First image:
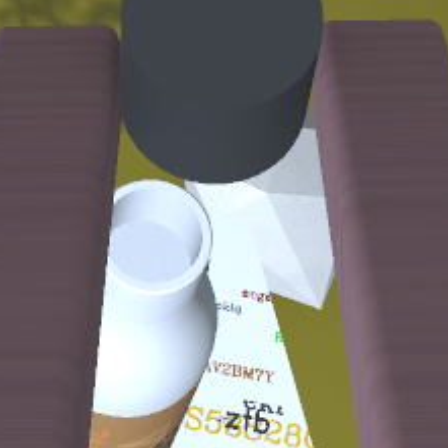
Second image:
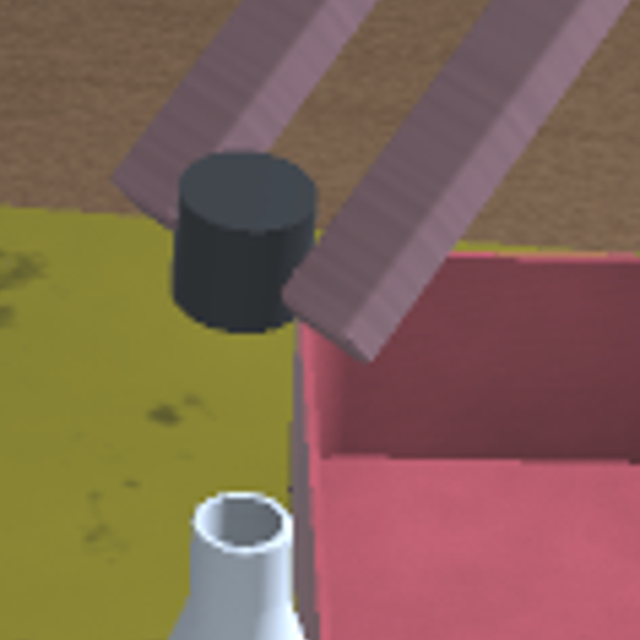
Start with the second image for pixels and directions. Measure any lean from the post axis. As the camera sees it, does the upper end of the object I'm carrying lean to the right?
Yes
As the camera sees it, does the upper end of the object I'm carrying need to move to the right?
No
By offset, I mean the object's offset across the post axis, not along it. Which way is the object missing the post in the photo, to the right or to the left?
It's missing it to the left.
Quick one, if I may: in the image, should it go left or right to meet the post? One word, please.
right
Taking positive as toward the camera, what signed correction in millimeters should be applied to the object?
+1 mm
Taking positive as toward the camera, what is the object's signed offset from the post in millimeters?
-1 mm
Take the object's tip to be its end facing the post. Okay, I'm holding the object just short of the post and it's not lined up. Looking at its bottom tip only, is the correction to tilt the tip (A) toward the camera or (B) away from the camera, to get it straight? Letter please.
A
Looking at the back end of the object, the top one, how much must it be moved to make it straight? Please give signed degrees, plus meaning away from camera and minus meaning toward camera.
+4°
